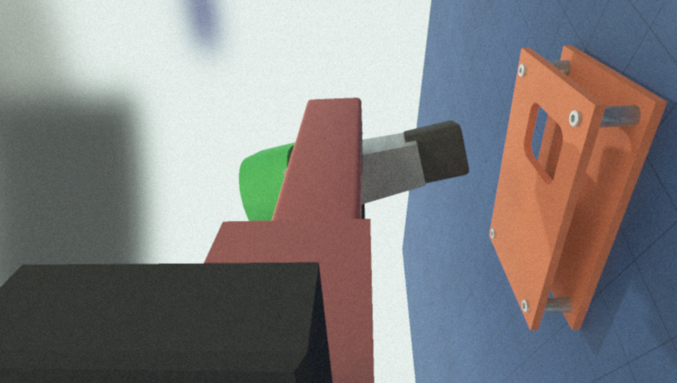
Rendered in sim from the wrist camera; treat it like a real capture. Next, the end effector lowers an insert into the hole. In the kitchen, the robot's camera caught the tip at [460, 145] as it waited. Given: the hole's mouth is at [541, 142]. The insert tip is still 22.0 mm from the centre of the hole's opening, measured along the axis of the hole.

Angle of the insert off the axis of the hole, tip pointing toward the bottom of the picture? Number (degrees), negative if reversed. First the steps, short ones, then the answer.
Tip at [460, 145]
50 mm back along its center line: [307, 180]
If it were straight, that would be at [299, 152]
The difference has a component of 28.5 px toward the bottom of the picture
At about 3.1 px/mm, that's 28.5 / 3.1 = 9.2 mm
Its rear end leans asin(9.2 / 50) = 11° that way, so its tip points toward the top of the picture
So: -11
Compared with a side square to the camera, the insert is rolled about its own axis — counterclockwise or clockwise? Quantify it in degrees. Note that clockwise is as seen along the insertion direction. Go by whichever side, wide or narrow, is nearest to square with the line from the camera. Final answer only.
10° clockwise
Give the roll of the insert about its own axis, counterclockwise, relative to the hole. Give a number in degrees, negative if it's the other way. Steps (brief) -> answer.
Across its tip, its midline runs from [456, 122] to [464, 168]
Matched to the hole, that would run from [457, 124] to [463, 165]
So it's rolled about 20° counterclockwise
So: 20
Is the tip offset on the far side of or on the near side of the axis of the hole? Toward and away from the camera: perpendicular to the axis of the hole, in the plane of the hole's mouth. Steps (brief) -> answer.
Tip at [460, 145], hole at [541, 142]
Gap along the axis ≈ 22.0 mm
Pushed straight in, it lands at [533, 142]
Its miss has a component of 7.3 px to the far side
Scale that way ≈ 1.41 px/mm
Offset = 7.3 / 1.41 = 5.2 mm
So: far side
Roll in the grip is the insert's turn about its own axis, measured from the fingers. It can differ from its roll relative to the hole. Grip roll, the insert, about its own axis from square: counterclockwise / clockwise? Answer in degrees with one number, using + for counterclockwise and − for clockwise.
20
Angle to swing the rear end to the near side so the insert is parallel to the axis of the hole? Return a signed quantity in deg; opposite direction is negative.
7
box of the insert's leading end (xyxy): [452, 120, 470, 174]
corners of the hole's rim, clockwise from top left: [532, 98], [565, 131], [550, 190], [522, 150]
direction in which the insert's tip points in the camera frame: [0.96, -0.21, -0.19]
